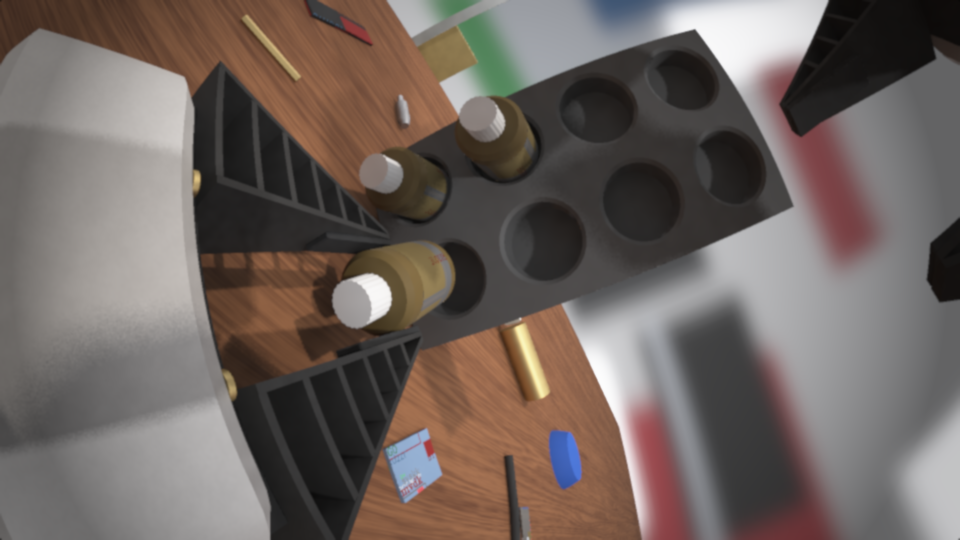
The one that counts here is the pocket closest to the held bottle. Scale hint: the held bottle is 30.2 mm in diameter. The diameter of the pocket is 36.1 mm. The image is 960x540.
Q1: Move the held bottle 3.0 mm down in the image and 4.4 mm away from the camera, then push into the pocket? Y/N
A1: No. That move goes the wrong way. Swing the held bottle's tail end 9° up in the image and 3° away from the camera, pivoting on its leading end. Shift the held bottle 3.0 mm down in the image and 4.4 mm towards the camera. Then guide it straight in.
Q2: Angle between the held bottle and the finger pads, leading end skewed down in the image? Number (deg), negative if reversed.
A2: -10
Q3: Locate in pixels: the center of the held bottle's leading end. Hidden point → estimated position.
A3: [424, 273]
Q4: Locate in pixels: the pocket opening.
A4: [447, 279]
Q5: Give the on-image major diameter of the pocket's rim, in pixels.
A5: 74
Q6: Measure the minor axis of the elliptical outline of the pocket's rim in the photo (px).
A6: 68
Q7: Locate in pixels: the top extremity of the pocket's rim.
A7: [445, 241]
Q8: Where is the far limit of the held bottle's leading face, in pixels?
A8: [399, 275]
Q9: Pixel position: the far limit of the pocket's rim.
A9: [414, 280]
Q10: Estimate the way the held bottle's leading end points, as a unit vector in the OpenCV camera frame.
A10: [0.25, -0.16, 0.96]
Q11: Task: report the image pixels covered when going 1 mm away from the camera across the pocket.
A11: 1.9
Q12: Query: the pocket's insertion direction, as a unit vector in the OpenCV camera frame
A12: [0.31, 0.00, 0.95]
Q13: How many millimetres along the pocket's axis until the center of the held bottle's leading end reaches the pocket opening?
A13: 15.0 mm
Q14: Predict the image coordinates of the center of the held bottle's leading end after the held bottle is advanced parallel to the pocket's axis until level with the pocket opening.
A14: [438, 273]
